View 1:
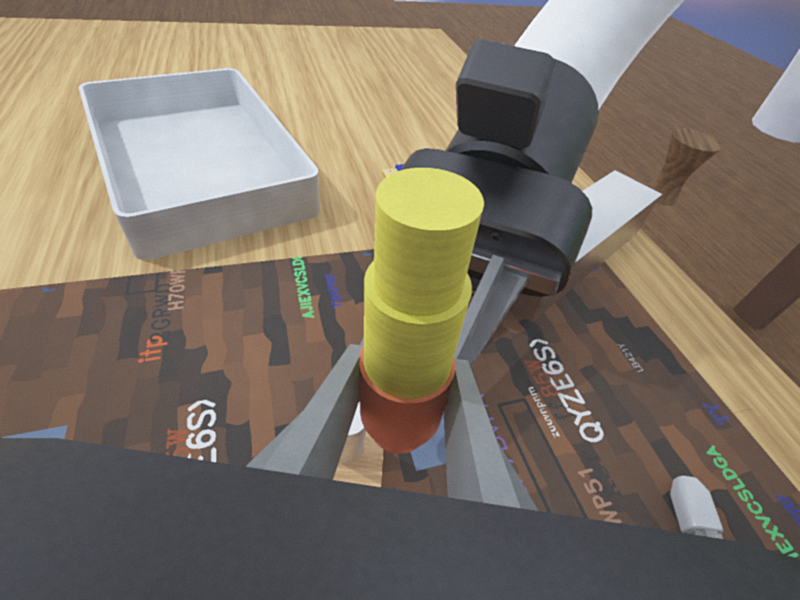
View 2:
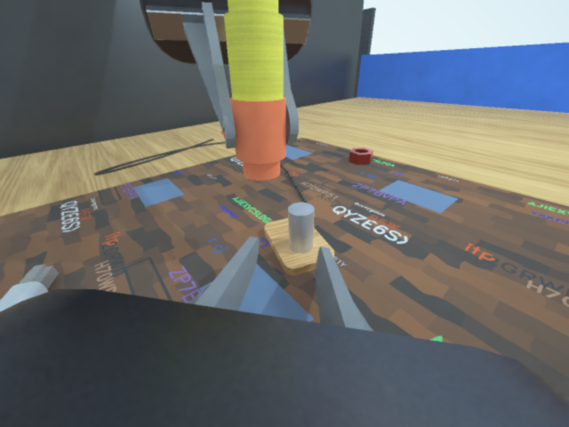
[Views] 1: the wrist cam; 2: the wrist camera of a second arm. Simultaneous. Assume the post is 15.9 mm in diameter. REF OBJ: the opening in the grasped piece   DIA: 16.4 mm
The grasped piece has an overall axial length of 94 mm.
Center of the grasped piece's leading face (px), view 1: (398, 425)
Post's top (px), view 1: (347, 416)
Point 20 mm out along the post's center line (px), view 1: (348, 390)
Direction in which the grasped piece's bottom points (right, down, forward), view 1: [-0.06, 0.68, 0.73]
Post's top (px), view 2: (301, 208)
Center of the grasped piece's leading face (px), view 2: (261, 173)
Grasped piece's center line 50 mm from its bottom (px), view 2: (256, 72)
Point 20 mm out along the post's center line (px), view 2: (301, 178)
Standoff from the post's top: 21.3 mm
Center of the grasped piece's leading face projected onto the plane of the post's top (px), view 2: (264, 205)
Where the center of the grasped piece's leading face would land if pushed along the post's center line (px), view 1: (393, 450)
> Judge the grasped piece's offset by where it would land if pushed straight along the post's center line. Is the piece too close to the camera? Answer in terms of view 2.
No.
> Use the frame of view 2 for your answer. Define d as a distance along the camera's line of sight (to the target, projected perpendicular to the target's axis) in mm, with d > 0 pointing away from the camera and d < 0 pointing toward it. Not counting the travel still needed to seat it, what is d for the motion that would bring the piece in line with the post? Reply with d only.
-5.6
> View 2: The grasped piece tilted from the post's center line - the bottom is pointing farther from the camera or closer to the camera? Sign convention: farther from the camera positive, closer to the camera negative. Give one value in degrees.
-1
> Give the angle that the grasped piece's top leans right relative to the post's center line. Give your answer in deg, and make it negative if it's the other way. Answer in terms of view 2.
2
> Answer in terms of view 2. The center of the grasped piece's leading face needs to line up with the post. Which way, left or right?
Right
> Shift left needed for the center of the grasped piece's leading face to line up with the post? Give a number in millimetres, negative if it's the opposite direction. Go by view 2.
-22.1
